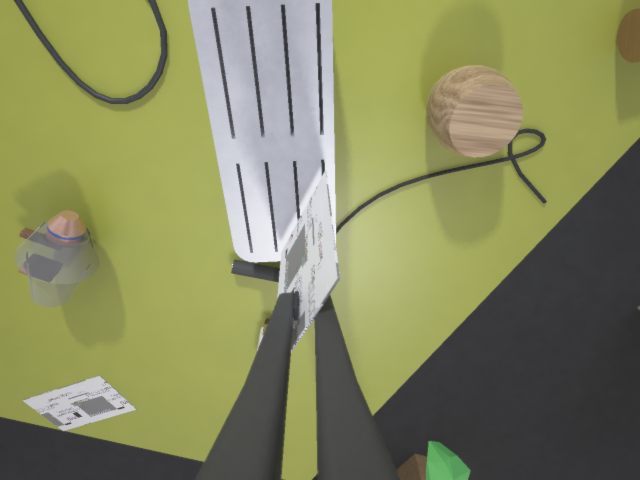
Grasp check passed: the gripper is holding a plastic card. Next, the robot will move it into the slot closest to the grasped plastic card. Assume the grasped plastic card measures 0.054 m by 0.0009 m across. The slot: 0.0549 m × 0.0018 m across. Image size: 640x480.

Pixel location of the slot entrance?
(298, 208)
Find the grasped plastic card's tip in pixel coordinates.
(302, 214)
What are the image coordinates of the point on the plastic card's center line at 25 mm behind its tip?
(302, 239)
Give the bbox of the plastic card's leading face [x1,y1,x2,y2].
[282, 173, 325, 250]
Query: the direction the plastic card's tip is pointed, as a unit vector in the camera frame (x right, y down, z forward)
[-0.03, -0.54, 0.84]
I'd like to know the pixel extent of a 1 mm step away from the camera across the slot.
1.6
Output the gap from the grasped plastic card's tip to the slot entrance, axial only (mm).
5.3
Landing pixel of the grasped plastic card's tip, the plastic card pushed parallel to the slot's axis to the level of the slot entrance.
(302, 209)
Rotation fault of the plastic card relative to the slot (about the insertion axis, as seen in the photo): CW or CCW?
CW
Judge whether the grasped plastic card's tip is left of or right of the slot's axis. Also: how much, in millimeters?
2.4 mm right
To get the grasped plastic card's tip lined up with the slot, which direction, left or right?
Left
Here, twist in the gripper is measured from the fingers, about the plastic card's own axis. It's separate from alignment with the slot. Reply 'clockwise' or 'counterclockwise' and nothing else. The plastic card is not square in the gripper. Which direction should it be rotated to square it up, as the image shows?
counterclockwise
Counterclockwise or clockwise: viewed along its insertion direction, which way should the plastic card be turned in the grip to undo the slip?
It should be turned counterclockwise in the grip.
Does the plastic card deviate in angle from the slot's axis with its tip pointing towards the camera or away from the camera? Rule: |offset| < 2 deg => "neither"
neither
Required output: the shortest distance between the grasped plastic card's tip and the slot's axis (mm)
2.5
